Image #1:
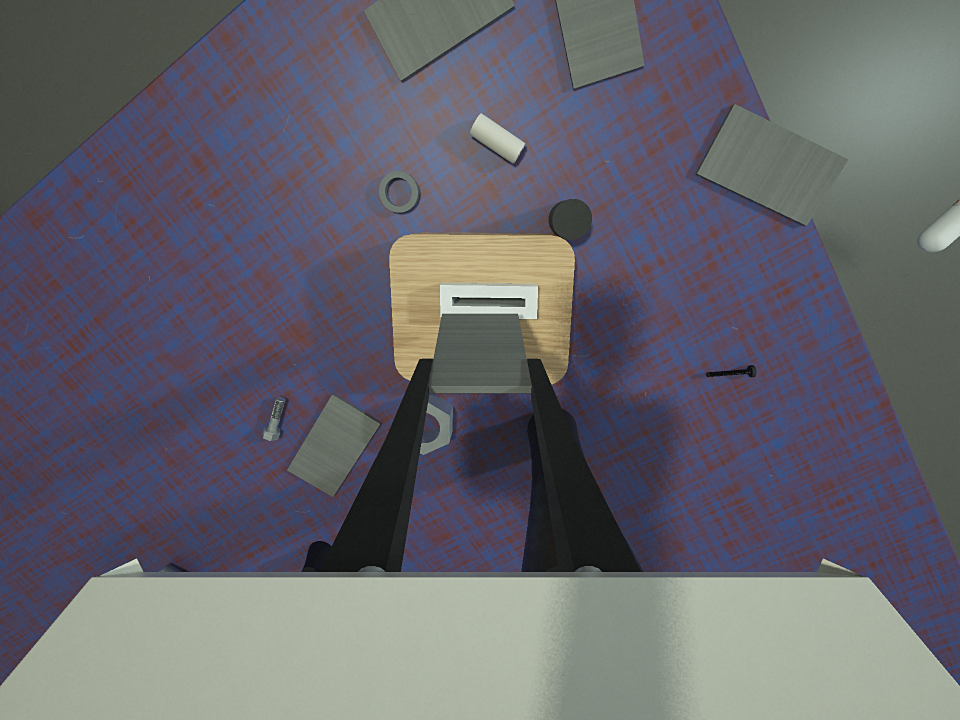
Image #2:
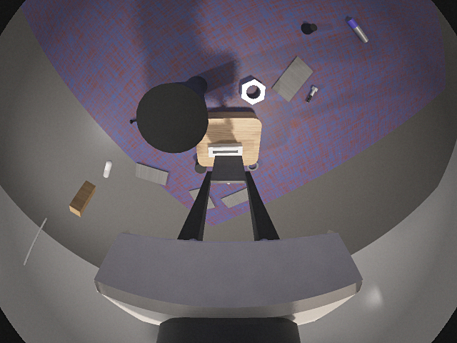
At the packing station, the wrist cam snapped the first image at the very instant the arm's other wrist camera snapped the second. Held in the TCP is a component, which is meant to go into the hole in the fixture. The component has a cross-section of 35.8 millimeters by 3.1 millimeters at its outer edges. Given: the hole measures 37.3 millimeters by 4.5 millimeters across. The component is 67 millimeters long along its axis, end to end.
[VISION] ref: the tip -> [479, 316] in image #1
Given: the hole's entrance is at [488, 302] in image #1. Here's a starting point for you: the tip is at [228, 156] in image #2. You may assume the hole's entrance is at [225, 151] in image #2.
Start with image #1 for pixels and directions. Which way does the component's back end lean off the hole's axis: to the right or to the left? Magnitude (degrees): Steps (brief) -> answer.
Tip at [479, 316]
50 mm back along its center line: [479, 367]
If it were straight, that would be at [471, 344]
The difference has a component of 8.1 px to the right
At about 2.67 px/mm, that's 8.1 / 2.67 = 3.0 mm
Its back end leans asin(3.0 / 50) = 3° that way, so its tip points to the left
So: 3° right
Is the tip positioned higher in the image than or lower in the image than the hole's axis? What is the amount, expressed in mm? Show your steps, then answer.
Tip at [479, 316], hole at [488, 302]
Gap along the axis ≈ 18.0 mm
Pushed straight in, it lands at [482, 309]
Its miss has a component of 7.2 px toward the bottom of the picture
Scale that way ≈ 1.95 px/mm
Offset = 7.2 / 1.95 = 3.7 mm
So: 3.7 mm lower
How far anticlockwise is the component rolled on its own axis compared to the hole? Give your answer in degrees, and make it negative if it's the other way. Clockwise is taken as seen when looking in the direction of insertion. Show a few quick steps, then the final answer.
Across its tip, its midline runs from [442, 316] to [517, 316]
Matched to the hole, that would run from [442, 316] to [517, 316]
So it's rolled about 0°
So: 0
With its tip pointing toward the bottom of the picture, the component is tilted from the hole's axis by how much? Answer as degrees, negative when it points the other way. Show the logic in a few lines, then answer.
Tip at [479, 316]
50 mm back along its center line: [479, 367]
If it were straight, that would be at [471, 344]
The difference has a component of 22.9 px toward the bottom of the picture
At about 2.56 px/mm, that's 22.9 / 2.56 = 8.9 mm
Its back end leans asin(8.9 / 50) = 10° that way, so its tip points toward the top of the picture
So: -10
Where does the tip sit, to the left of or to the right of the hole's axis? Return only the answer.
left
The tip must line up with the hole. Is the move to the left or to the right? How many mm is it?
3.2 mm right
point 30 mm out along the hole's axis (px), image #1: [485, 314]
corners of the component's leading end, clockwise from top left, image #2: [215, 155], [241, 155], [241, 157], [215, 157]
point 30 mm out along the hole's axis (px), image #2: [226, 163]
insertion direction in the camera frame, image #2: [-0.06, -0.61, 0.79]
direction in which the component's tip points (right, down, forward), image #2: [0.00, -0.46, 0.89]
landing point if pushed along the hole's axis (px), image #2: [227, 149]
